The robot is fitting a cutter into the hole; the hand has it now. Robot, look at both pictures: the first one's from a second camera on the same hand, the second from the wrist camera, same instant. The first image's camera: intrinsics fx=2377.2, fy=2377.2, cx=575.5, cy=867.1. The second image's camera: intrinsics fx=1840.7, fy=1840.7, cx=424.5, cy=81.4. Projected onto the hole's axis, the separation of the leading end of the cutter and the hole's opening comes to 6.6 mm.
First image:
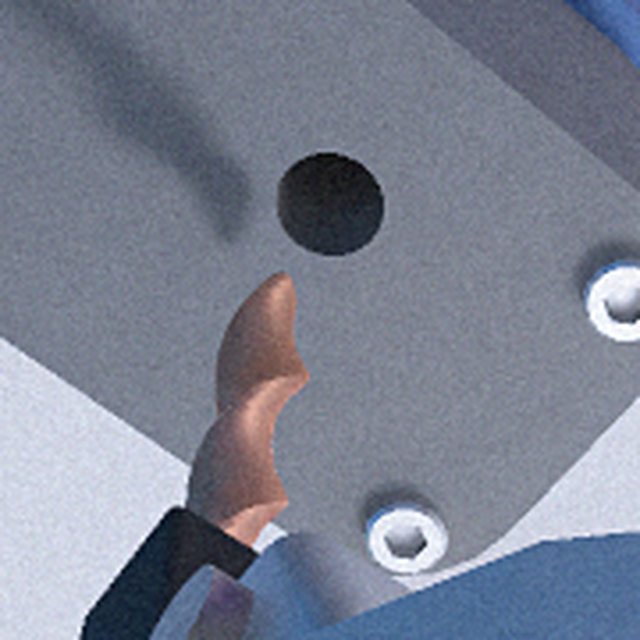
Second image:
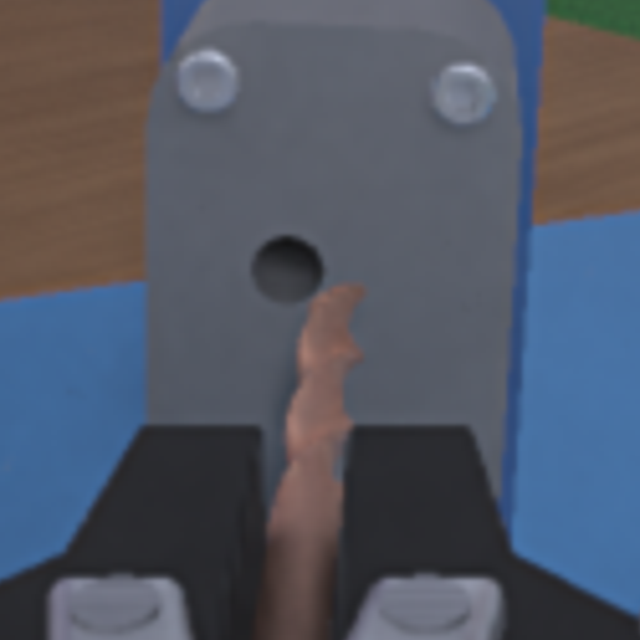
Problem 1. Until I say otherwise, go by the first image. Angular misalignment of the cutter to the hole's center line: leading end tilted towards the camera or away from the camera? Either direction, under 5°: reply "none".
none

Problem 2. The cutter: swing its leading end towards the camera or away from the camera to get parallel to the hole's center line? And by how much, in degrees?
1° away

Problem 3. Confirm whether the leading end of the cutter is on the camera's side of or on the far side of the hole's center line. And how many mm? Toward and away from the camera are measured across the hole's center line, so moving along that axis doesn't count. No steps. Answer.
4.5 mm to the far side

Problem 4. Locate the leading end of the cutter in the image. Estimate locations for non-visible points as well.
(274, 312)

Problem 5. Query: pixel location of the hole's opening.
(330, 205)

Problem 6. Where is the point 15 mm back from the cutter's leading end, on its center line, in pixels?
(248, 439)

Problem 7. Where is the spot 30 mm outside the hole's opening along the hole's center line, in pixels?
(292, 446)

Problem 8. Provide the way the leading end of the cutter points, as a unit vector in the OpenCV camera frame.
[0.00, -0.65, 0.76]

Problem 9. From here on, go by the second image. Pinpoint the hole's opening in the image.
(287, 270)

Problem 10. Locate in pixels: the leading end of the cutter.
(337, 299)

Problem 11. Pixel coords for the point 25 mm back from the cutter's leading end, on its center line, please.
(322, 429)

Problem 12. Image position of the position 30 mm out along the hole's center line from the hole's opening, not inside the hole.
(249, 417)

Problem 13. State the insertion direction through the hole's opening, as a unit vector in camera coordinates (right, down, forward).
[0.02, -0.27, 0.96]

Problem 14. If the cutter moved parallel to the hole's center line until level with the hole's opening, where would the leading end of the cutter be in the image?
(342, 271)

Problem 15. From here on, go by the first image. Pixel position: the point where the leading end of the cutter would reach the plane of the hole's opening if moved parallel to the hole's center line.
(283, 264)
